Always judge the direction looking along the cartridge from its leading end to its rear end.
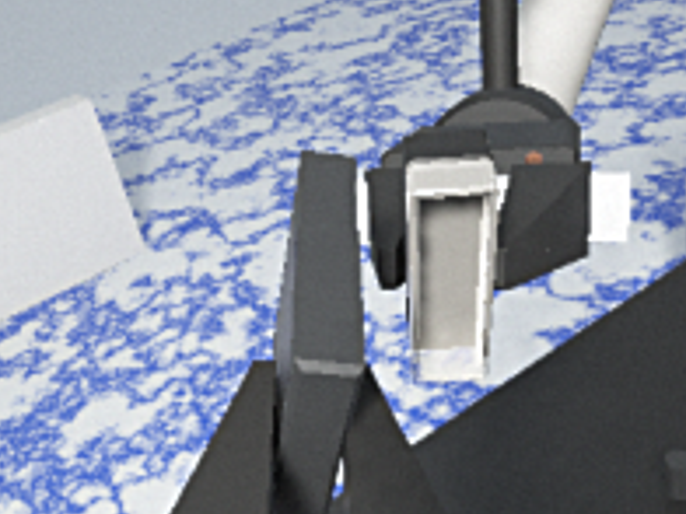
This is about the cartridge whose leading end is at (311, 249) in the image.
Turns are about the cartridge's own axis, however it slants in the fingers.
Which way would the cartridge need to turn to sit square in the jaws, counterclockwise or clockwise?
Clockwise
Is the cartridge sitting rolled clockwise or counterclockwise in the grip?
Counterclockwise
